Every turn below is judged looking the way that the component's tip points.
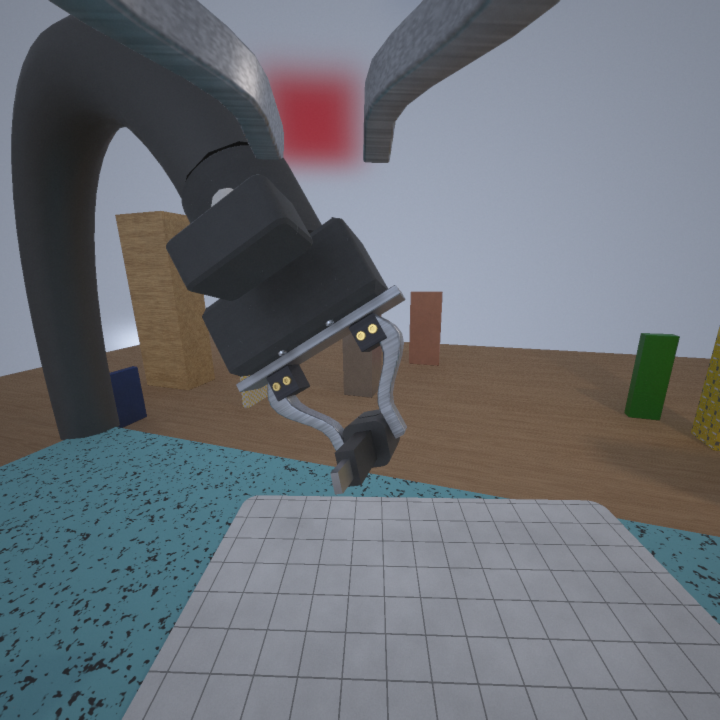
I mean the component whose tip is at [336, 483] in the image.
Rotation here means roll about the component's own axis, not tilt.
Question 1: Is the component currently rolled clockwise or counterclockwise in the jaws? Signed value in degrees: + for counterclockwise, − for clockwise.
17
